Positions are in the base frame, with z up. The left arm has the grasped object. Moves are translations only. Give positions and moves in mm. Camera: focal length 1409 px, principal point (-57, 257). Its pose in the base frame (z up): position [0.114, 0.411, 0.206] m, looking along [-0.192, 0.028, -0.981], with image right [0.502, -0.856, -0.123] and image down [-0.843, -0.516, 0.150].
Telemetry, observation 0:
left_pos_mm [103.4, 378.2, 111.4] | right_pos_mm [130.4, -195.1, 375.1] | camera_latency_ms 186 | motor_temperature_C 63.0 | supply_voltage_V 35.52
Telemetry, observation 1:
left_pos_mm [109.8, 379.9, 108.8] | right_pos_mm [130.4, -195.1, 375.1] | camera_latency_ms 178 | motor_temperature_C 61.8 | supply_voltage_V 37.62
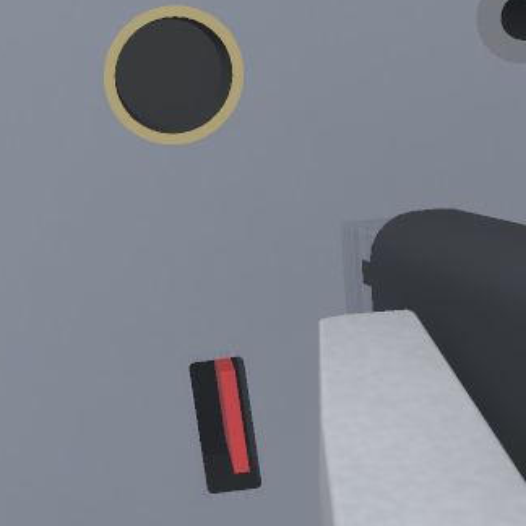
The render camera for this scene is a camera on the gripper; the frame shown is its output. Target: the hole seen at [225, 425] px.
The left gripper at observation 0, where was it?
[103.4, 378.2, 111.4]
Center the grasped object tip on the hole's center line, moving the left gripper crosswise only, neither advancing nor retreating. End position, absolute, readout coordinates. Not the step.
[92.2, 381.8, 108.8]
